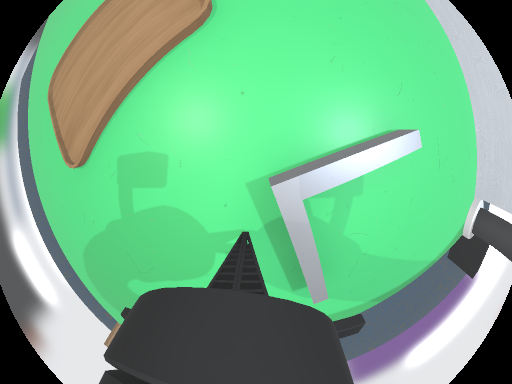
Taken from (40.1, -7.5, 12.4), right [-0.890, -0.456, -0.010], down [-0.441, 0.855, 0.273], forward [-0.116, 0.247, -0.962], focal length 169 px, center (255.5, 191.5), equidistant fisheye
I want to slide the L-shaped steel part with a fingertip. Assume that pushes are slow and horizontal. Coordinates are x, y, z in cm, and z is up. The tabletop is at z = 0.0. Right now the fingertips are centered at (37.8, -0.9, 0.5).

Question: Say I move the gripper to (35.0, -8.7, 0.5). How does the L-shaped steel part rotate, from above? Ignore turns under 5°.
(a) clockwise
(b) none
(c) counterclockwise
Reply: a
